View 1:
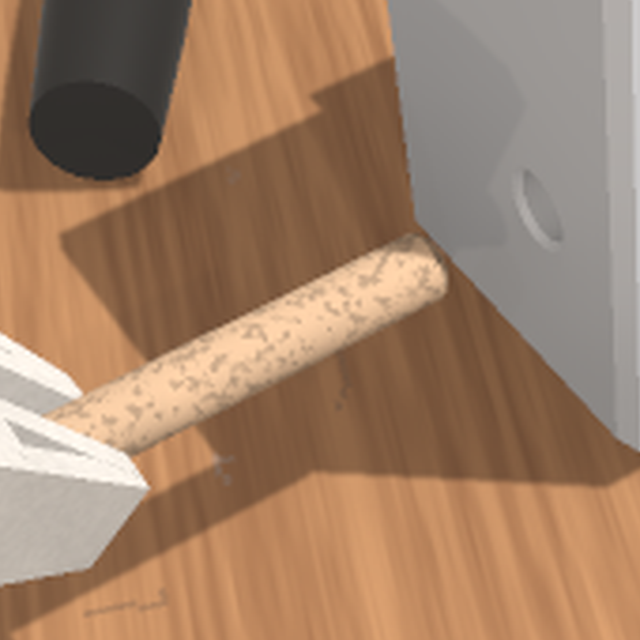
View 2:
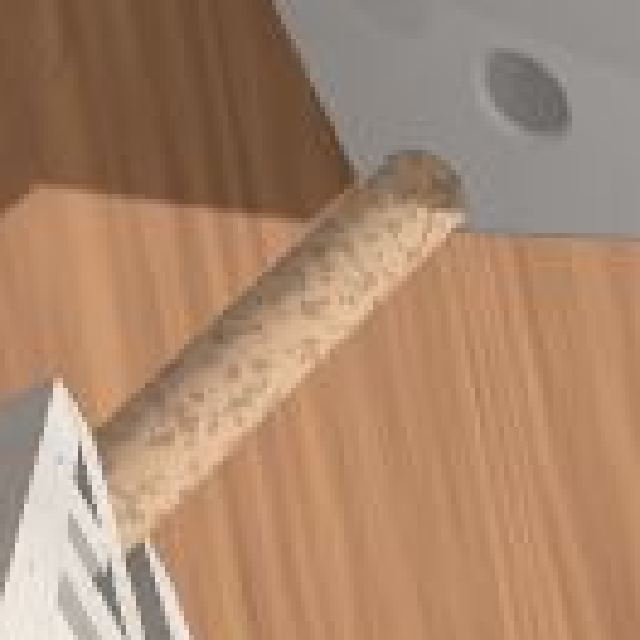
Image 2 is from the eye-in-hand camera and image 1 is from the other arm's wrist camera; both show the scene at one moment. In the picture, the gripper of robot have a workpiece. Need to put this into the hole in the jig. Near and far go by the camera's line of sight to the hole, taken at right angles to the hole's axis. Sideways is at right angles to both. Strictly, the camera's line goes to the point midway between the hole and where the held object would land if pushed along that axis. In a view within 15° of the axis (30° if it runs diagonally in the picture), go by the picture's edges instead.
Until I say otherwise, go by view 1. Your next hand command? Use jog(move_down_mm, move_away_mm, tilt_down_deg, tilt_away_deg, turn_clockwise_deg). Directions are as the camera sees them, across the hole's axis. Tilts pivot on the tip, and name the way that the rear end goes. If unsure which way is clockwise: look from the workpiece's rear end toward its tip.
jog(0.0, 0.1, 0, 0, 0)
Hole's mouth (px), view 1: (537, 210)
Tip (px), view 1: (435, 260)
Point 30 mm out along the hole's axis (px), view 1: (216, 370)
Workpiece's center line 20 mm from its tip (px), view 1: (218, 370)
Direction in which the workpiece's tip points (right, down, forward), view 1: [0.84, -0.46, 0.30]
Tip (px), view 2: (435, 180)
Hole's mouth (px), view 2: (520, 98)
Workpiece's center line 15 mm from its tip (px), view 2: (288, 320)
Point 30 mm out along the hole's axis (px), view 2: (231, 372)
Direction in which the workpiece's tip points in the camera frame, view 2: [0.69, -0.49, 0.53]
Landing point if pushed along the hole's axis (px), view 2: (521, 98)
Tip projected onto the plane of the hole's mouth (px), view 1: (537, 209)
